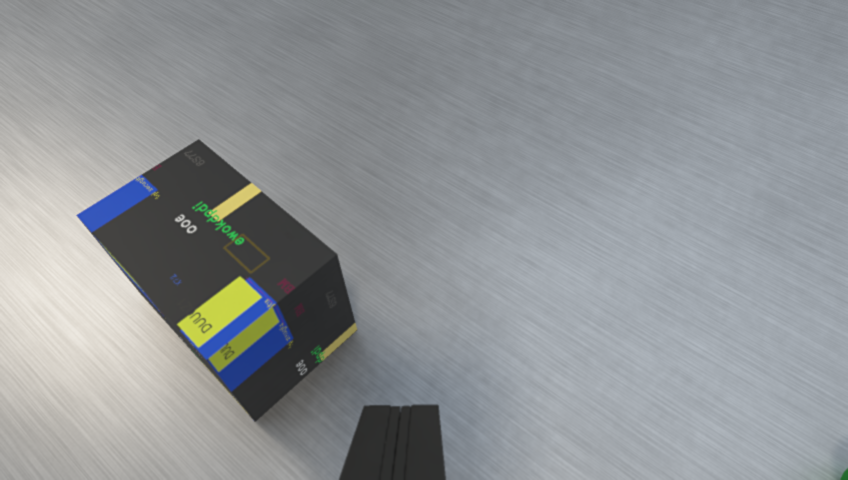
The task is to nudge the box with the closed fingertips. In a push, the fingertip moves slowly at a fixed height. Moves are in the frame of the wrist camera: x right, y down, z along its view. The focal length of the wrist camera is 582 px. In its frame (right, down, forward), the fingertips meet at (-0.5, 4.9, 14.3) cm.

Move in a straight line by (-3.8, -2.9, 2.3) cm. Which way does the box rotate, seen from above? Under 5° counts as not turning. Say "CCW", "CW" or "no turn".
no turn
